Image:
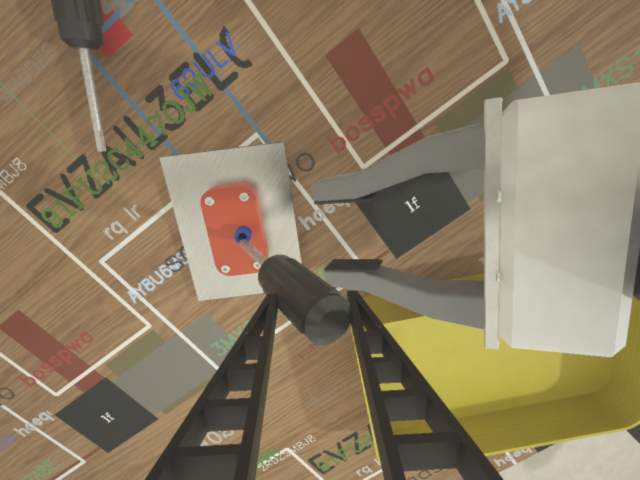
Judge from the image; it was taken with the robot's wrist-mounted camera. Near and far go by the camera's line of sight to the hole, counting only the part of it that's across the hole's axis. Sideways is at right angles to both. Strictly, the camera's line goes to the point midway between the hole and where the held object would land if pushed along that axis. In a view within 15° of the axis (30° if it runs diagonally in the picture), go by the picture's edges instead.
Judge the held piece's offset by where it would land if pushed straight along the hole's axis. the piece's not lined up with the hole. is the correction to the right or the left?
to the left
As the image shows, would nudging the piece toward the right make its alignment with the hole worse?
Yes
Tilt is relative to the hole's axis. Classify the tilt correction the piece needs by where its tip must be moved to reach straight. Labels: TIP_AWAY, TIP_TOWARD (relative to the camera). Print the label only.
TIP_TOWARD
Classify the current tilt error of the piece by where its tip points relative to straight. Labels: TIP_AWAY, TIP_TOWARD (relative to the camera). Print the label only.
TIP_AWAY
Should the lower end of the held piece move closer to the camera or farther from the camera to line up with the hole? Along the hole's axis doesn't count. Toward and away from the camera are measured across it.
Closer
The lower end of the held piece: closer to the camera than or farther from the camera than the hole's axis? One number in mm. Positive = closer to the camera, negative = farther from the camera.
-2.0
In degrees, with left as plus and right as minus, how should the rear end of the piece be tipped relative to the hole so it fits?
+21°
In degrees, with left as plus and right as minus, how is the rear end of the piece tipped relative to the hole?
-21°
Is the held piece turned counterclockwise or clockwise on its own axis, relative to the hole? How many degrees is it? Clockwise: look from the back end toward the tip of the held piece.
Can't tell exactly from this view: probably between 25 deg clockwise and 6 deg counterclockwise. I'd look again from closer, or from another side.
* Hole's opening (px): [242, 237]
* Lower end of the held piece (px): [242, 242]
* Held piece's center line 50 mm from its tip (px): [279, 275]
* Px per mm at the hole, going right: 2.0
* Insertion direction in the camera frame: [-0.05, -0.37, 0.93]
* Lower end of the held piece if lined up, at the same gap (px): [241, 238]
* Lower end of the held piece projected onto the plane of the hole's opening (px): [243, 241]
